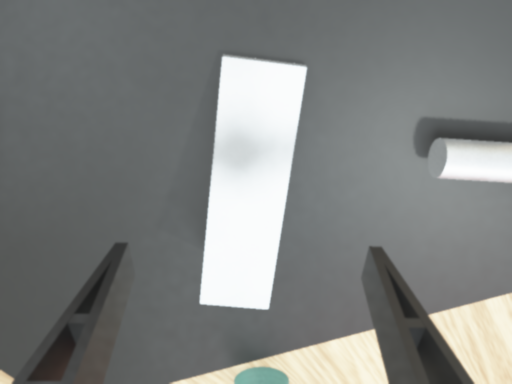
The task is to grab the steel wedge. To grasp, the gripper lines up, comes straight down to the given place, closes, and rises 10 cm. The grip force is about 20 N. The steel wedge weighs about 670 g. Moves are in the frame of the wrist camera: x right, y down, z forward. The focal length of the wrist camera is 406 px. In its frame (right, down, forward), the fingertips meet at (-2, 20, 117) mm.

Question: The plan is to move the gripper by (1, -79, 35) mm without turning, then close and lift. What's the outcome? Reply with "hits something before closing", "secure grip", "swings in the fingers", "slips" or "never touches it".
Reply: never touches it

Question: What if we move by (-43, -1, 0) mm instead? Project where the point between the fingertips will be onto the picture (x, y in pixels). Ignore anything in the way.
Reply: (100, 256)

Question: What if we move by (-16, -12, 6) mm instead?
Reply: (197, 216)
